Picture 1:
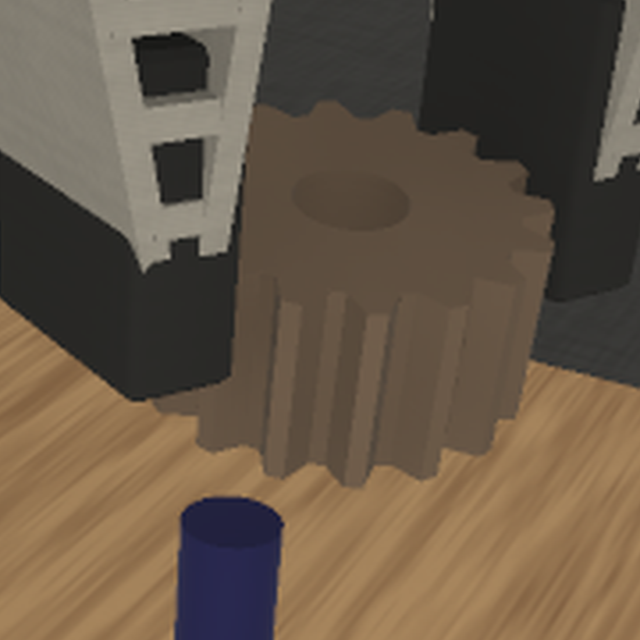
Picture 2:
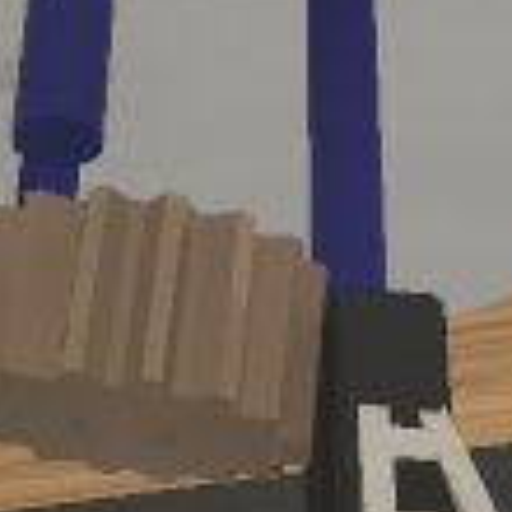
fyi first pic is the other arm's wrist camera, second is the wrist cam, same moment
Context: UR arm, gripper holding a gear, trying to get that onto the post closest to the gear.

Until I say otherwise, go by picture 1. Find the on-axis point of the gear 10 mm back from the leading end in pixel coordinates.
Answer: (346, 238)
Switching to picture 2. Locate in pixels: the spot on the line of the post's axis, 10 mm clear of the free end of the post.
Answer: (45, 256)
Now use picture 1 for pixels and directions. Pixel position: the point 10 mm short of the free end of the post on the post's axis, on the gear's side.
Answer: (241, 391)
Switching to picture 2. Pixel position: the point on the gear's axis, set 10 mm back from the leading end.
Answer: (129, 392)
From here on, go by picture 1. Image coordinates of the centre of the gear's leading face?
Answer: (330, 368)
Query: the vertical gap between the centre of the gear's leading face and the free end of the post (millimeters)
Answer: 9.9 mm
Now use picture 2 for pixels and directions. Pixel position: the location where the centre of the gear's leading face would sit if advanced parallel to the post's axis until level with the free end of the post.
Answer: (154, 147)
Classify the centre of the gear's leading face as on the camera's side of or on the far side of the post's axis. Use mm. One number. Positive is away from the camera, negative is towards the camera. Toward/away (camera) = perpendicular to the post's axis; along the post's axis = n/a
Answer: -0.4
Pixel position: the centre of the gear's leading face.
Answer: (148, 261)
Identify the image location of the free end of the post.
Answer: (56, 142)
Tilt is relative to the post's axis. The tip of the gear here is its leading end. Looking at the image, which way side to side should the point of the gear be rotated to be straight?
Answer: Left
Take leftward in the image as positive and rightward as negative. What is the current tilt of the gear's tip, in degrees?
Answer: -4°
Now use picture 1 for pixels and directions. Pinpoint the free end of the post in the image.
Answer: (232, 521)
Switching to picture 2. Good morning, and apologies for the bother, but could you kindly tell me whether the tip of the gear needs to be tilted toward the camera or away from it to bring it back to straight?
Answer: Away
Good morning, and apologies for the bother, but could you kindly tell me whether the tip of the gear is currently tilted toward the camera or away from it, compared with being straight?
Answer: Toward
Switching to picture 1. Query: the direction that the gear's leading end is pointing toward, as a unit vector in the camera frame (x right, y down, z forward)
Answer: [-0.09, 0.70, 0.71]
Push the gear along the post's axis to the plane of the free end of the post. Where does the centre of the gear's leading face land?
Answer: (317, 495)
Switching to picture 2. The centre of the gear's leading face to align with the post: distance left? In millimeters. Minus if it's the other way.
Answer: 7.6
